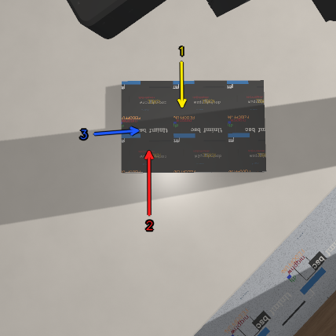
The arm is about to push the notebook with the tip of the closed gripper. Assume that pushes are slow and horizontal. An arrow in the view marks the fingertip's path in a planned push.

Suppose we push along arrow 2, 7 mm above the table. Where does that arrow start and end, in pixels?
From (149, 214) to (149, 151)

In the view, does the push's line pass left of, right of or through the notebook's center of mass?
Left of it

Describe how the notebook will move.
It slides, and turns clockwise by about 15° (seen from above).
